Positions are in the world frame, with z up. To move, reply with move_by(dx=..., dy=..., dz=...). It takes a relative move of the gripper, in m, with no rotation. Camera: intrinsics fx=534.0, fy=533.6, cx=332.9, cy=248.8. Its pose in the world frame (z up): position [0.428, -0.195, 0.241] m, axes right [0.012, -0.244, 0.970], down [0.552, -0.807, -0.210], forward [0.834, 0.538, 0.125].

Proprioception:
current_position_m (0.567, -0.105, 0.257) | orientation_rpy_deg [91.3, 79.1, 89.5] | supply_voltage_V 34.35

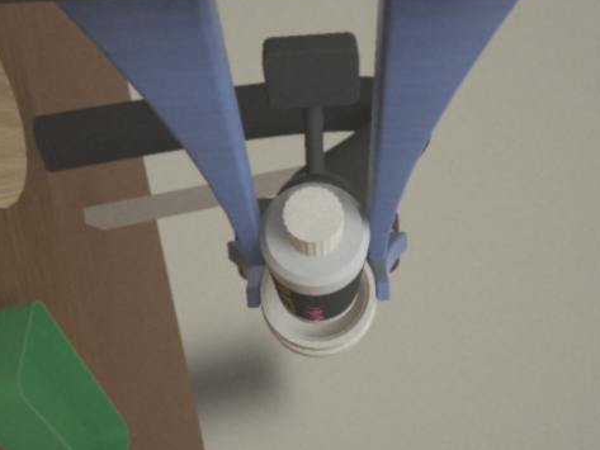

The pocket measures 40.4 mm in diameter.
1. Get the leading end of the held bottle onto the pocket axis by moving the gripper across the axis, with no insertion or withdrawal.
move_by(dx=-0.001, dy=0.003, dz=0.000)
